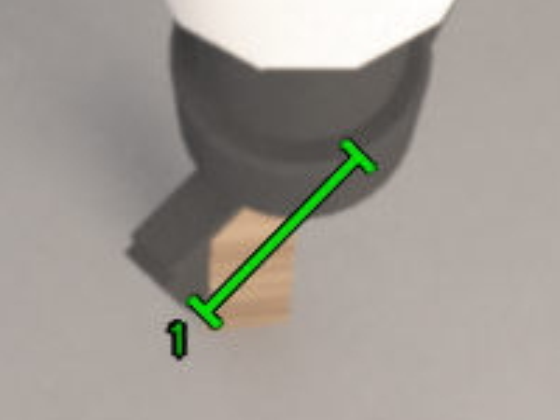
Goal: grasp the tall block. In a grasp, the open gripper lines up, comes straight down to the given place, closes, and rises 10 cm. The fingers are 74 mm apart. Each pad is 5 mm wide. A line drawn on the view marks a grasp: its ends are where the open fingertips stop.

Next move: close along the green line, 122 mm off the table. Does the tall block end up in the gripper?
No
